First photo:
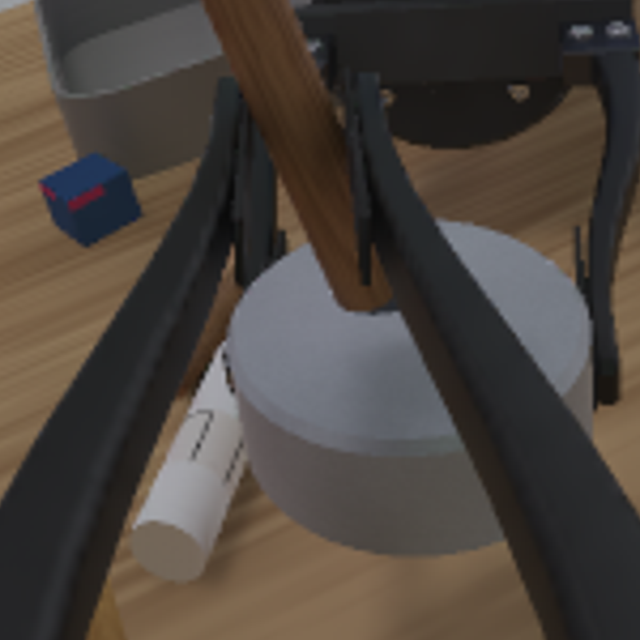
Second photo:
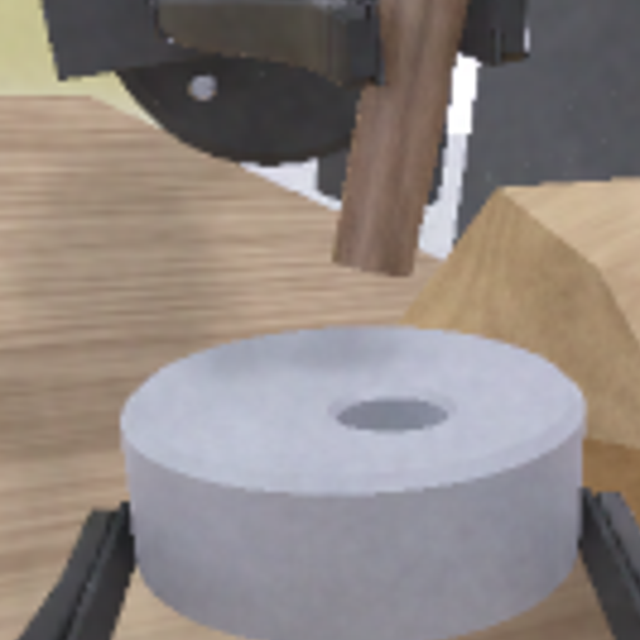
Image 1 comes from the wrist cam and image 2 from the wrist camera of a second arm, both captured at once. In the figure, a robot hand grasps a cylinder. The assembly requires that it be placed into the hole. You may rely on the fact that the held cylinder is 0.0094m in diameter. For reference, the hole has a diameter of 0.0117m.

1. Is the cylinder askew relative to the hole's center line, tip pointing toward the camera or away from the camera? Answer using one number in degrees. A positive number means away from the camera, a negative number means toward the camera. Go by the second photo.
-5

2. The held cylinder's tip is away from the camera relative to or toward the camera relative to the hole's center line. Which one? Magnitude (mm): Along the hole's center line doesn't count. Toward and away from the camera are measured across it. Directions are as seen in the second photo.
Away, 15.6 mm

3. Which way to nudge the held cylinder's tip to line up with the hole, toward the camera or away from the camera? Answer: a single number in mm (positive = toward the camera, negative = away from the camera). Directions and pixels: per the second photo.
15.6

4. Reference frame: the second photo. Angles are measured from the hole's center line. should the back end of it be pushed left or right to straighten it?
left

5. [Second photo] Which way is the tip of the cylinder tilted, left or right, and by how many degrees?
Left, 12 degrees
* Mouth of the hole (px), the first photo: [377, 285]
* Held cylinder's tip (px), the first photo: [368, 286]
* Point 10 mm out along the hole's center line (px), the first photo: [370, 227]
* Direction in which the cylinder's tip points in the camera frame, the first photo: [0.36, 0.84, 0.40]
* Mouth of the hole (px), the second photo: [392, 408]
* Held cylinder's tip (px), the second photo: [371, 266]
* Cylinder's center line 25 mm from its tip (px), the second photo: [416, 37]
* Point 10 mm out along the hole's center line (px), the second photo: [390, 316]
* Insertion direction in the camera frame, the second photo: [0.04, 0.92, 0.40]
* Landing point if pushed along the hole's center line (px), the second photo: [373, 362]
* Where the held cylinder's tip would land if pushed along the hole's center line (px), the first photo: [377, 356]
